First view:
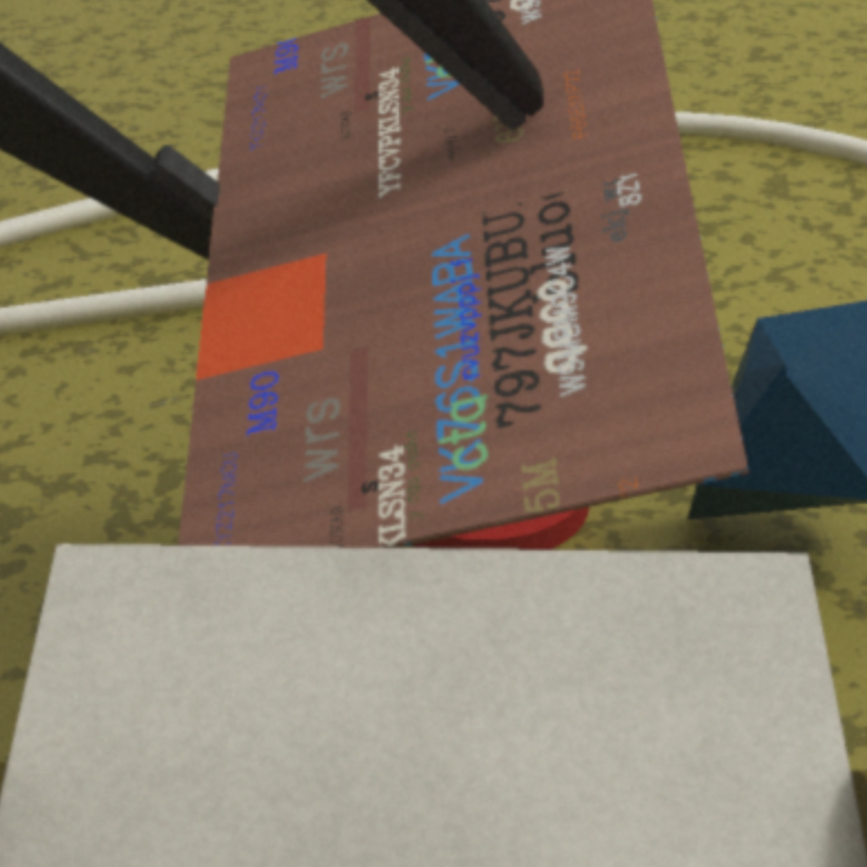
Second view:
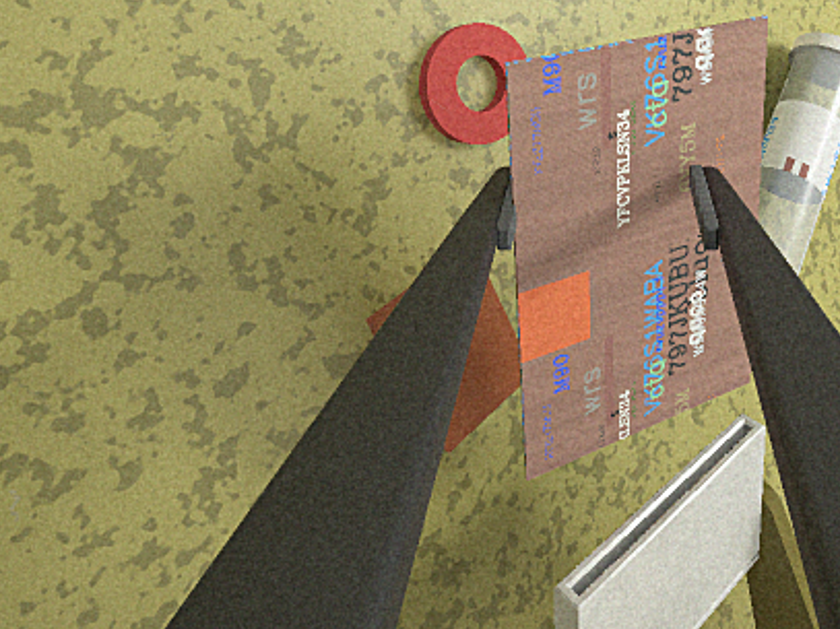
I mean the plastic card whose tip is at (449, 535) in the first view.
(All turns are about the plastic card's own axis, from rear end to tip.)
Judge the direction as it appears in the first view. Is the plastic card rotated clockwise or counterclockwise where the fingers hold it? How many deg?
Clockwise, 28°
